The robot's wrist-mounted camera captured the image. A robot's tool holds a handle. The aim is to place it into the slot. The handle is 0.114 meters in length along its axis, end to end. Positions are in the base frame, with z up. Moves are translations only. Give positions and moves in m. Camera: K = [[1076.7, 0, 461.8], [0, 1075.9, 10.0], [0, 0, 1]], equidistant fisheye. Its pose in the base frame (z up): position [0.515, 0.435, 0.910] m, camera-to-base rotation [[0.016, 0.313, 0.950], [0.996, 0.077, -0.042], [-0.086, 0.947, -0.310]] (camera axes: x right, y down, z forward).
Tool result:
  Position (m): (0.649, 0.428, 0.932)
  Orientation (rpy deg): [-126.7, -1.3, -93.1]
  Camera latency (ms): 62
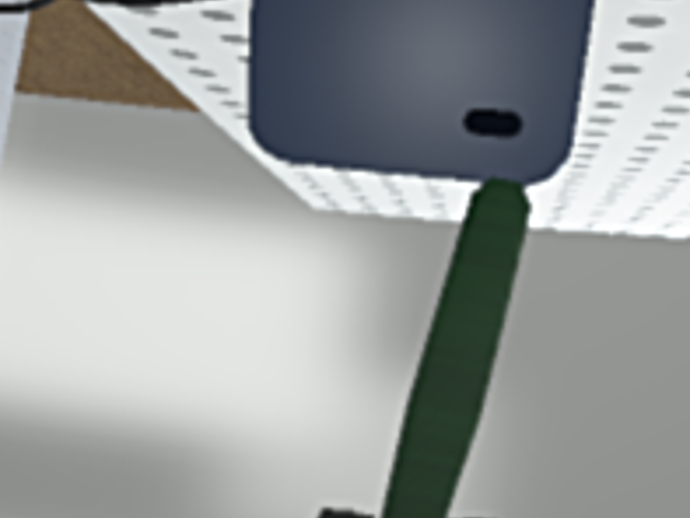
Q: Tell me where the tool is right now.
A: (0.649, 0.428, 0.932)
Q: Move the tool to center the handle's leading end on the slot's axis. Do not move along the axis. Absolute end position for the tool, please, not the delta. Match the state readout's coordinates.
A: (0.650, 0.427, 0.934)
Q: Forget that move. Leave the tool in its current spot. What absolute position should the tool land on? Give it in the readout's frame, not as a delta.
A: (0.649, 0.428, 0.932)
